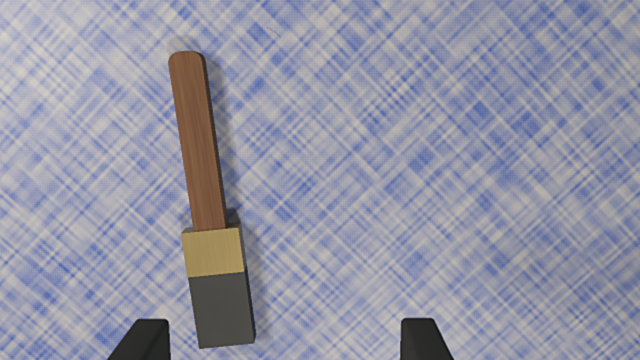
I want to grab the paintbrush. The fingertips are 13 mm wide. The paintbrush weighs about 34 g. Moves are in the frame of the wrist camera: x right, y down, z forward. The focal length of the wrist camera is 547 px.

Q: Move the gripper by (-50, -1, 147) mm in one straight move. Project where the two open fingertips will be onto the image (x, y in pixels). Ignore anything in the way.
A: (153, 260) and (268, 260)

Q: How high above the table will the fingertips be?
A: 28 mm

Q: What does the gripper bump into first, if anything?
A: Nothing

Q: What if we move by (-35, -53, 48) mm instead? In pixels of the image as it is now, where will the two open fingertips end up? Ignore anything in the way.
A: (109, 156) and (282, 156)

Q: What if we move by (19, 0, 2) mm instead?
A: (242, 344) and (468, 343)

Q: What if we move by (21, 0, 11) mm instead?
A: (253, 333) and (466, 333)

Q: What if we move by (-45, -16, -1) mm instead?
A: (4, 288) and (234, 287)

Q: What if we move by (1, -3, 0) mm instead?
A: (172, 334) and (401, 333)

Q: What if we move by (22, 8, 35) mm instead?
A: (263, 337) and (449, 336)

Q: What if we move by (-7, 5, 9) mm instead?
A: (155, 353) and (371, 352)
